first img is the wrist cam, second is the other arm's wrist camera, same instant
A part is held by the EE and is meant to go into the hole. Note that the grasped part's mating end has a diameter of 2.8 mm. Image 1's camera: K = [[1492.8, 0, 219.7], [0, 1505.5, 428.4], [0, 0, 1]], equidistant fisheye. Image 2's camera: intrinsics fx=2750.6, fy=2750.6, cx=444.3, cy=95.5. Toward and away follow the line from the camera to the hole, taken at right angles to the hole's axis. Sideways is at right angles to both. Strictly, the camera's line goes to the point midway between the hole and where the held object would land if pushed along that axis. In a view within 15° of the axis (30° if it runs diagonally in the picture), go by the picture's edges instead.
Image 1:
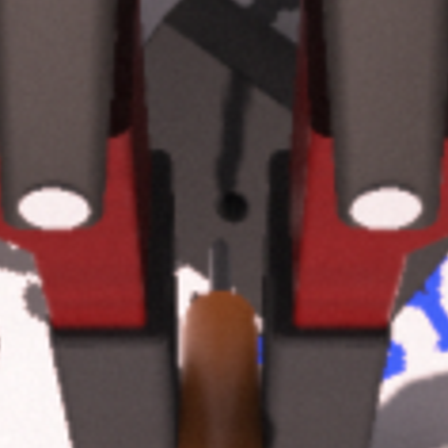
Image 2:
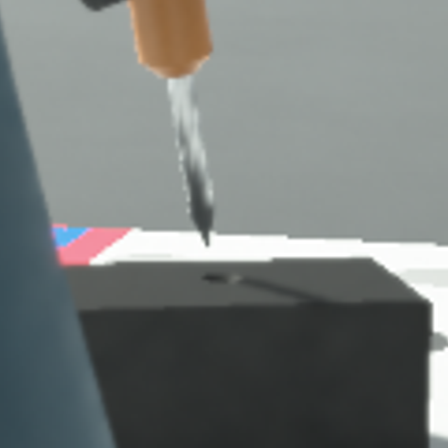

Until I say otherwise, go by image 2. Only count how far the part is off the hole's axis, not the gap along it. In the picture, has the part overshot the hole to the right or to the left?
It has overshot to the left.
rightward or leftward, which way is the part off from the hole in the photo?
leftward
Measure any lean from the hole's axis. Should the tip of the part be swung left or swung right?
It should be swung left.
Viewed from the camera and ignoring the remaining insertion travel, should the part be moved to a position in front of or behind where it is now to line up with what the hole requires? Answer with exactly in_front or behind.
in_front
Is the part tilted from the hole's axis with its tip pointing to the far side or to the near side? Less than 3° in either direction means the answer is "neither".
far side
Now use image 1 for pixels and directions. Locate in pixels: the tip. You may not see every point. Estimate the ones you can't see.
[220, 238]
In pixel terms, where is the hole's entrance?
[232, 206]
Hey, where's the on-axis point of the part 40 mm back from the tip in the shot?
[220, 405]
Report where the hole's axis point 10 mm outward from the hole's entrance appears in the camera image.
[212, 238]
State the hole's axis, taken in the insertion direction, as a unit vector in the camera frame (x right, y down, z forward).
[0.24, -0.51, 0.83]
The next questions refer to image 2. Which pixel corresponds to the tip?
[208, 247]
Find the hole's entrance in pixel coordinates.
[221, 277]
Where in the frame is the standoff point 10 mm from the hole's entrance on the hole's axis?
[223, 188]
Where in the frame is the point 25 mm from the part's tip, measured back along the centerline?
[172, 33]
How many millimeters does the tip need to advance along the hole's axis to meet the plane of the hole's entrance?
3 mm
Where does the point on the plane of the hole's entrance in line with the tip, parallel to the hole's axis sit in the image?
[207, 272]
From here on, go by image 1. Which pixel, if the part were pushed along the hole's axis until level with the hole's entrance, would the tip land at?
[225, 229]
